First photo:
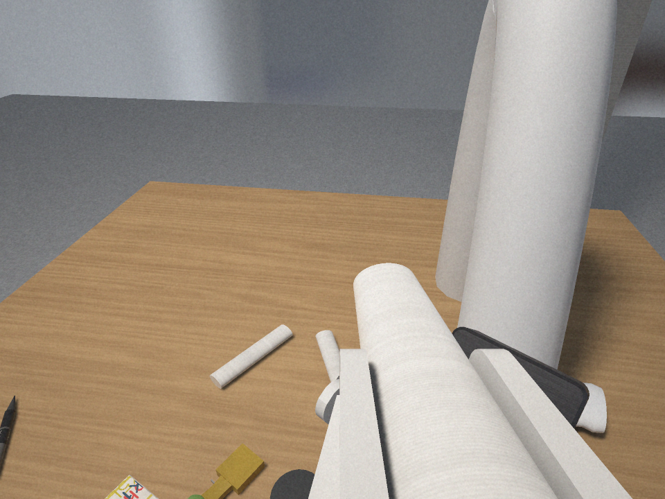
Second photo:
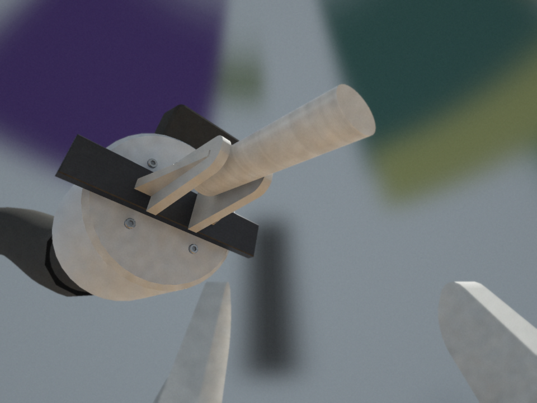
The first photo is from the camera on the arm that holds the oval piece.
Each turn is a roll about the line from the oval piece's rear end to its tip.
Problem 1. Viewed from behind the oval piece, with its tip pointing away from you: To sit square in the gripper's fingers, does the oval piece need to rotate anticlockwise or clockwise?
Clockwise
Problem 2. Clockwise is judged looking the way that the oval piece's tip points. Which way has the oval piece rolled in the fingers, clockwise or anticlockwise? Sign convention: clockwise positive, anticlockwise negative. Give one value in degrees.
-8
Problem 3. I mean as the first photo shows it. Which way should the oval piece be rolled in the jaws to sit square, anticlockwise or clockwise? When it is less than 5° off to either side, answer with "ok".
Clockwise
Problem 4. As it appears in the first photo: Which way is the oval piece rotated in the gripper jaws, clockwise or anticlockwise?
Anticlockwise
